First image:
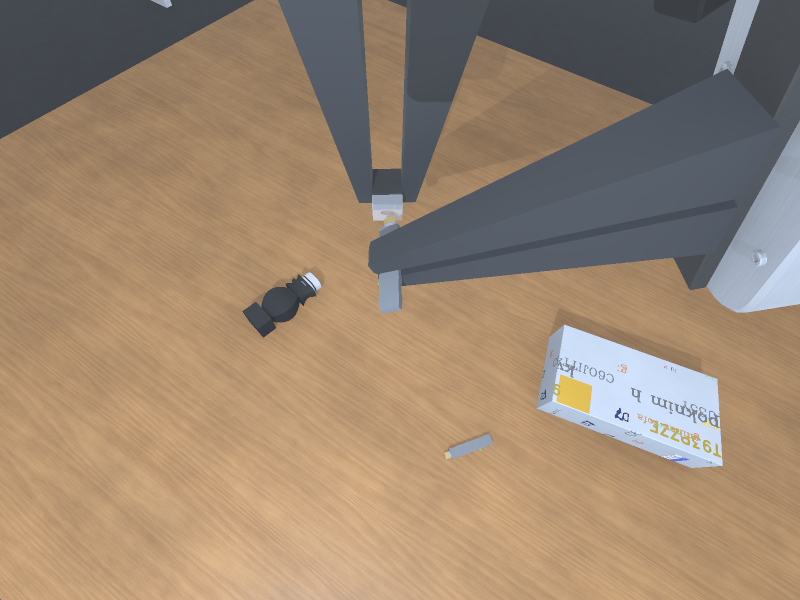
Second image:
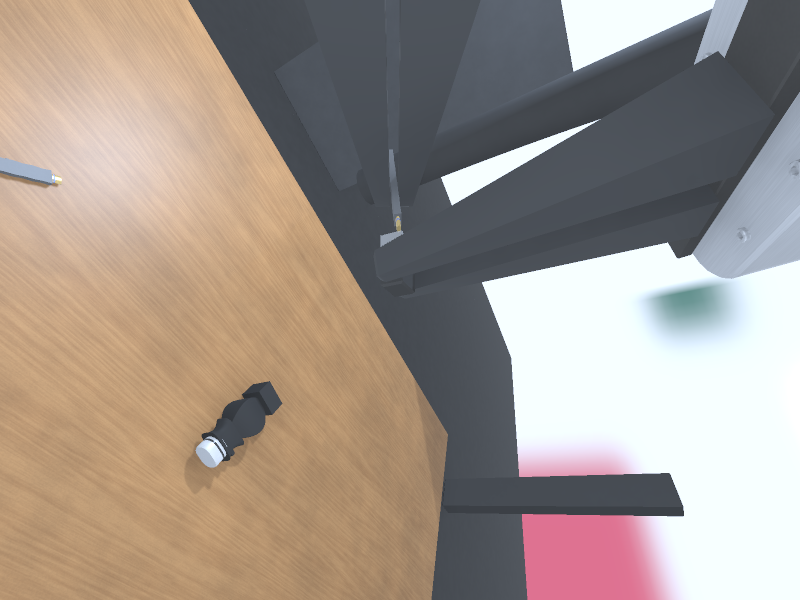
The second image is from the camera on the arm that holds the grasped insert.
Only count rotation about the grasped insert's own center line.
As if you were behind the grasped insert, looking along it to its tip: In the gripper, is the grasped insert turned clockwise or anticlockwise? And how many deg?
0 degrees
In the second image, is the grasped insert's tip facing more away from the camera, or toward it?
Toward
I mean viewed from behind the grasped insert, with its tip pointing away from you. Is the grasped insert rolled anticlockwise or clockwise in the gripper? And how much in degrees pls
0 degrees
